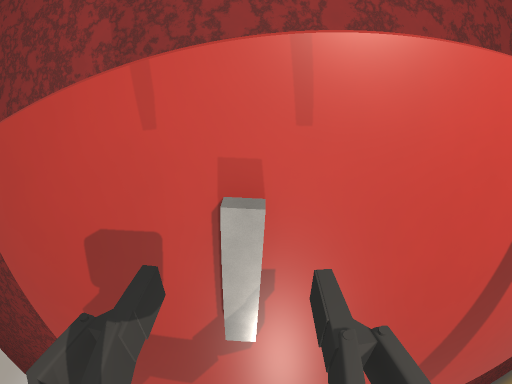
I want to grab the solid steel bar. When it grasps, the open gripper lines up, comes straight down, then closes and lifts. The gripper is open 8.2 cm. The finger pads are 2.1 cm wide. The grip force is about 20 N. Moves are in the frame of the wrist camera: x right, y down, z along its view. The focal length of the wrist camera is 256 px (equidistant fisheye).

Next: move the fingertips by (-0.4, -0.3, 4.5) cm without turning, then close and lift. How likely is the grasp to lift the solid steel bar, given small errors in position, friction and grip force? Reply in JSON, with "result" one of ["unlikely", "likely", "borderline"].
{"result": "likely"}

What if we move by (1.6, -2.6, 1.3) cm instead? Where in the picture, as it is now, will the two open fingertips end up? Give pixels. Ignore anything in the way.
(193, 232) and (335, 232)

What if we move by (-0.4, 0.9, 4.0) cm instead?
(177, 274) and (293, 277)

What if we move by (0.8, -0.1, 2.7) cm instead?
(187, 267) and (315, 268)
